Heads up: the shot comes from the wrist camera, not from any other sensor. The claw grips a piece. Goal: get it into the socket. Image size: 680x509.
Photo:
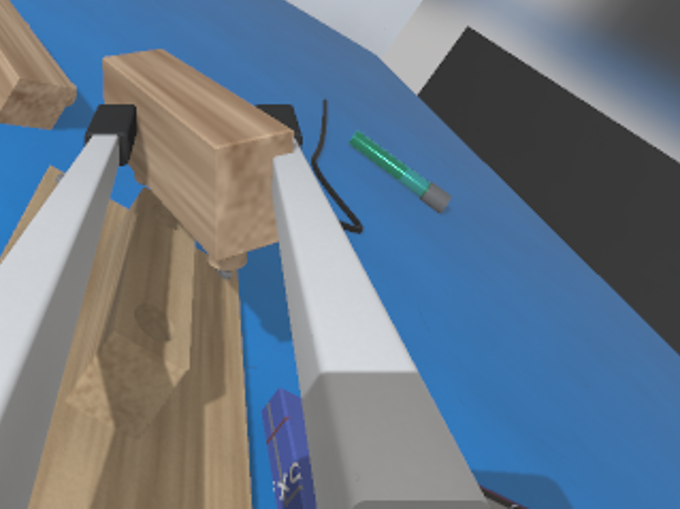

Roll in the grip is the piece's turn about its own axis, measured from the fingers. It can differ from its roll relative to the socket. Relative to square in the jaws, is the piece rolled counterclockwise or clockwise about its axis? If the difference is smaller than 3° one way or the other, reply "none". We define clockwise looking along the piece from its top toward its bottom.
counterclockwise
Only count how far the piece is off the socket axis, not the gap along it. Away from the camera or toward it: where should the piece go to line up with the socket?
Toward it
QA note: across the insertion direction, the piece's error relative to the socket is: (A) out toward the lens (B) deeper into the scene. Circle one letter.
B
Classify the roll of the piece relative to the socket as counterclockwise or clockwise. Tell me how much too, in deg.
28° counterclockwise
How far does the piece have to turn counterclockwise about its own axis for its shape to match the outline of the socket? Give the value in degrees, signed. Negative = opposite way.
-28
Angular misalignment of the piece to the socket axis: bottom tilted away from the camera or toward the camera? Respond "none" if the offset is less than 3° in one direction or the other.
away
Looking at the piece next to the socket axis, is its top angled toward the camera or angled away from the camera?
toward
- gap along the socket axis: 9 mm
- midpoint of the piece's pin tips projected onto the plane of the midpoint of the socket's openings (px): (163, 246)
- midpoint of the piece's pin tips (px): (185, 215)
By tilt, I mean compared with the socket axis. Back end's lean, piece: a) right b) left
b
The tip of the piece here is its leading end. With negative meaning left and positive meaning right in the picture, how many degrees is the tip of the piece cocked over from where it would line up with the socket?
31°
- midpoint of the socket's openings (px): (162, 262)
